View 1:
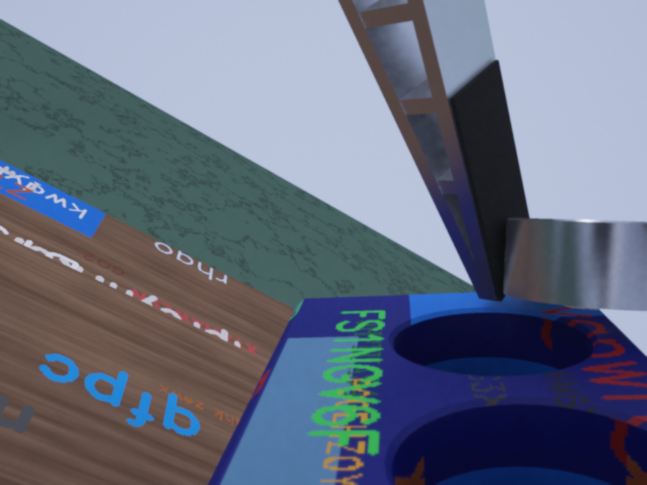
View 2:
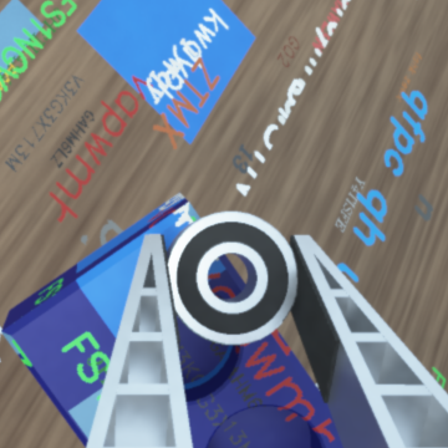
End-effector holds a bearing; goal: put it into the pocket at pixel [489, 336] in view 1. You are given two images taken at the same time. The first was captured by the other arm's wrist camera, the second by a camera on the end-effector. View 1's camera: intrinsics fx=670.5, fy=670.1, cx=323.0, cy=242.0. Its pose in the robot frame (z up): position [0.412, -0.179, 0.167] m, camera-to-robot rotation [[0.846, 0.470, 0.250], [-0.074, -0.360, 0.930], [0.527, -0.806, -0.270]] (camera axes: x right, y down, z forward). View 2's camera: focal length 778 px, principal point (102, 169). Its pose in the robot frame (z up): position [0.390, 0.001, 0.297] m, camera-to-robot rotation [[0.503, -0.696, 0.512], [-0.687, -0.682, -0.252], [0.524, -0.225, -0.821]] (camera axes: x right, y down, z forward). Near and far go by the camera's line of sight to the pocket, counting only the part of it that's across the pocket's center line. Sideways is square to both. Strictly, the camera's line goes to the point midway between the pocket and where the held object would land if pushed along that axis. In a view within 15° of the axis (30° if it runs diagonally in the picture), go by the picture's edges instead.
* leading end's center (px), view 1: (596, 298)
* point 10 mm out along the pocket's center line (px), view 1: (488, 274)
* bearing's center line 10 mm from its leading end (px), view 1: (599, 237)
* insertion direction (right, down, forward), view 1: [0.07, 0.98, 0.19]
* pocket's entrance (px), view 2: (180, 344)
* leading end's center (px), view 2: (223, 275)
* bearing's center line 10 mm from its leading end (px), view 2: (230, 277)
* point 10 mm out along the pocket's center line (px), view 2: (184, 358)
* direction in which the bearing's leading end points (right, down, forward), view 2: [0.01, 0.10, 1.00]
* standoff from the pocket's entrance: 2.9 mm
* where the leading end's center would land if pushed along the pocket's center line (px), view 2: (221, 272)
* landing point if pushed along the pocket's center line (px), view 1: (596, 315)
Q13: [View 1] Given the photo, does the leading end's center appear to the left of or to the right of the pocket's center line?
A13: right
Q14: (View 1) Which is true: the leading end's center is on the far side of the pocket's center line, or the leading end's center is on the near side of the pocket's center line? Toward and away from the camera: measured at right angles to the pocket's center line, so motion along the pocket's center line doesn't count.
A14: far side
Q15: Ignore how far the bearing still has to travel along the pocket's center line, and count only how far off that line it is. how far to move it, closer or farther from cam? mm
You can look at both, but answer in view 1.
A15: closer, 12.5 mm
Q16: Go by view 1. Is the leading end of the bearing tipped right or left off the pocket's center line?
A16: left
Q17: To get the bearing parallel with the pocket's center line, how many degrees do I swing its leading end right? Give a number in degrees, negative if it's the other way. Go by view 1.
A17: +3
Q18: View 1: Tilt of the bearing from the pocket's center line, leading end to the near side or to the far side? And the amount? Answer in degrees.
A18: near side, 10 deg
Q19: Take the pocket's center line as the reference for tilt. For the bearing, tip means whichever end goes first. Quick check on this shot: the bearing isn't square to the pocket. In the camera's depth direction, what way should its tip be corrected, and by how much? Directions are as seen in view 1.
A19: Away from the camera, 10°
